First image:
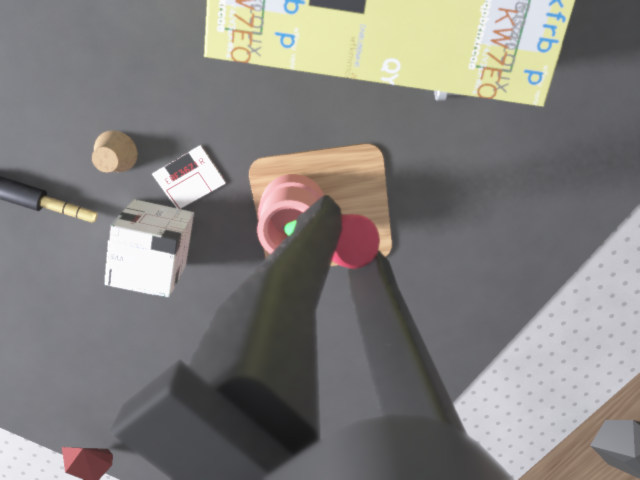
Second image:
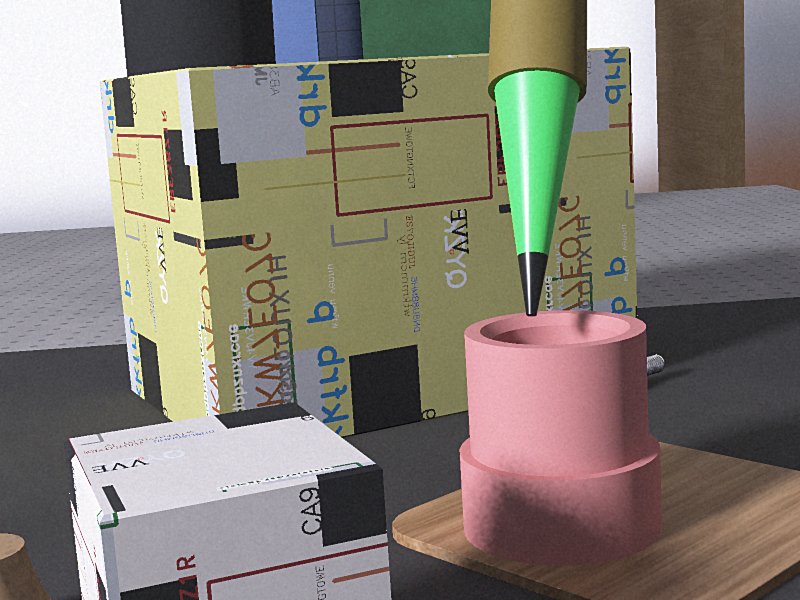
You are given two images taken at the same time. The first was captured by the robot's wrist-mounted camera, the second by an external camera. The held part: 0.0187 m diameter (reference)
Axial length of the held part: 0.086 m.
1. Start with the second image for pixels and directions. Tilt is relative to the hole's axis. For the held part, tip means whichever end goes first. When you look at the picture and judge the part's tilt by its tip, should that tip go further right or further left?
The tip should go further right.

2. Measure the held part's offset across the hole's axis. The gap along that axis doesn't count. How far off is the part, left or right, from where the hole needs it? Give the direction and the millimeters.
4 mm left

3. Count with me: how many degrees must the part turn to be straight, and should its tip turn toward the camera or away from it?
28 degrees, away from the camera.

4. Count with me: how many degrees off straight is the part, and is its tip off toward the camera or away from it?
28 degrees, toward the camera.

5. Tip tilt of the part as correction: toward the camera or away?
As correction, the tip should be tilted 28° away from the camera.
